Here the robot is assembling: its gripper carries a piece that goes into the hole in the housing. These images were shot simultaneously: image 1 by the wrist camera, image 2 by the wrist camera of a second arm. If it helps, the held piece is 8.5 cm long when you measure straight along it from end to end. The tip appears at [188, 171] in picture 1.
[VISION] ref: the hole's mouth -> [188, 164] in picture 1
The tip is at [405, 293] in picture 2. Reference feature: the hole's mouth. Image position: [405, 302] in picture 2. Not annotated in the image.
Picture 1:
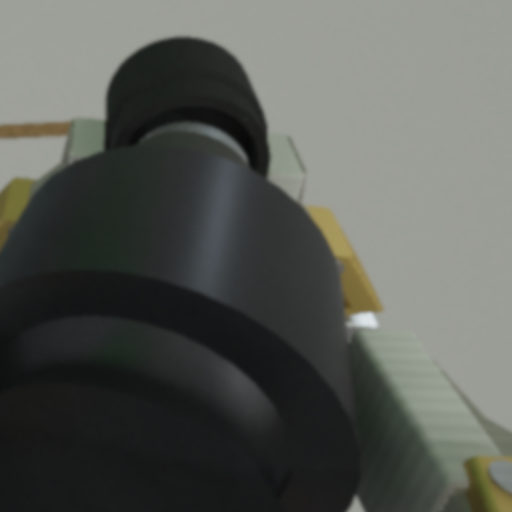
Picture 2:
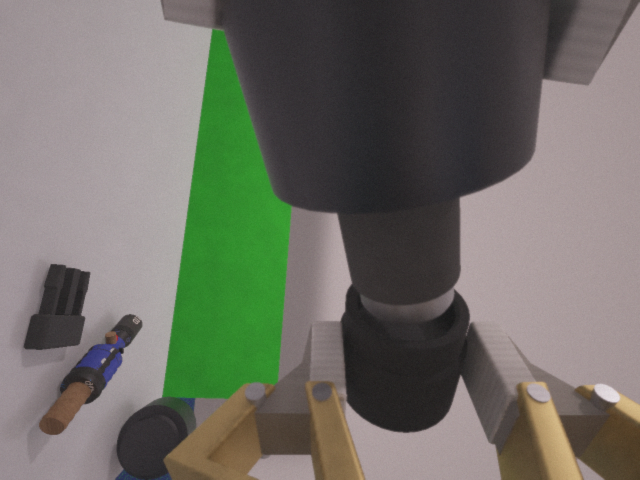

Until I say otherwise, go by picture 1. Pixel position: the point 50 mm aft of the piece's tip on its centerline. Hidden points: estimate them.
[154, 319]
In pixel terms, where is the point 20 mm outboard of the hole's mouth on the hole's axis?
[198, 214]
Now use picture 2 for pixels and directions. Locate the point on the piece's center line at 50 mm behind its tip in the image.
[385, 113]
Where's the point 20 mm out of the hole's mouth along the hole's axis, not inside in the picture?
[414, 242]
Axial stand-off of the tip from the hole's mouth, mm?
3.1 mm
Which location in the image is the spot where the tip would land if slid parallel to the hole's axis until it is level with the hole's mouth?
[404, 302]
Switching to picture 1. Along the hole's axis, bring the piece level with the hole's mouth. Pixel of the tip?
[187, 164]
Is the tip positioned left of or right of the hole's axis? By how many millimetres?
Left, 0.3 mm
